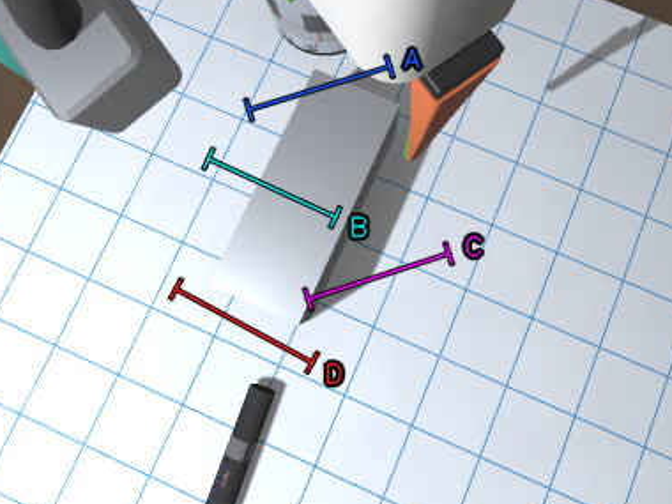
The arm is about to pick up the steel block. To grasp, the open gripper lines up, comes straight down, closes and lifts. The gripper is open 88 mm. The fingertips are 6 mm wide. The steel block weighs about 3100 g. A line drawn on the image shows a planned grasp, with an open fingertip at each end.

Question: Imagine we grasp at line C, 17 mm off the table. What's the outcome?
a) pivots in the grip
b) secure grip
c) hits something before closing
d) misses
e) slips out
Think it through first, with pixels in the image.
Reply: Open fingertips: (308, 299) and (448, 253)
Way in: a finger hits the steel block at (294, 296).
Answer: c
